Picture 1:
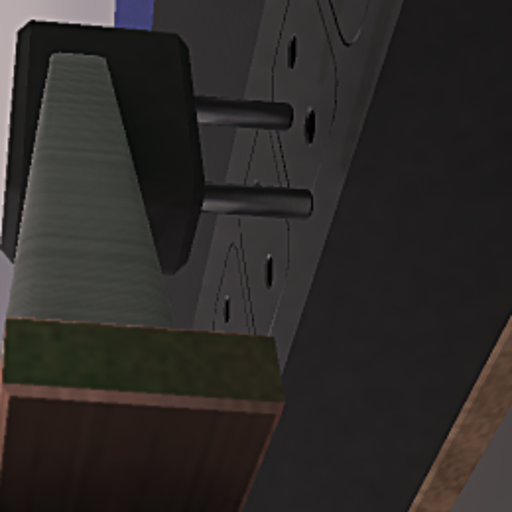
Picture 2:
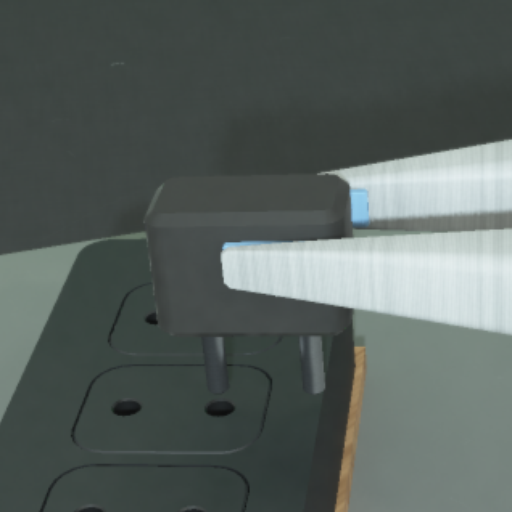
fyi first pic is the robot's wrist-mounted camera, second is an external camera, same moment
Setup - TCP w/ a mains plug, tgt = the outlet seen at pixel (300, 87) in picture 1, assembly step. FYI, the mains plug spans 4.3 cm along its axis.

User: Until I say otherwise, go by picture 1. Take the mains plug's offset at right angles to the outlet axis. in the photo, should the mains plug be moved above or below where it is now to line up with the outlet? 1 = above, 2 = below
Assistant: 1

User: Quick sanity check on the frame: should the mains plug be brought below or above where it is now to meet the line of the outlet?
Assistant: Above

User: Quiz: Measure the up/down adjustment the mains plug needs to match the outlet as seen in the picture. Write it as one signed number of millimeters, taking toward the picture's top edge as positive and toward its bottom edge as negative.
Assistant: +11.0 mm

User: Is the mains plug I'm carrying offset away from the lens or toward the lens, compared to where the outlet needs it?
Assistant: It's offset toward the lens.

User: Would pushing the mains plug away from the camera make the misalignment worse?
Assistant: No

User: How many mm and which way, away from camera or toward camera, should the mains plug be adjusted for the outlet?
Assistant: 15.3 mm away from the camera.

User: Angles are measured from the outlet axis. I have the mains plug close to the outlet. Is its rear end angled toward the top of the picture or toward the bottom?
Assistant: Top
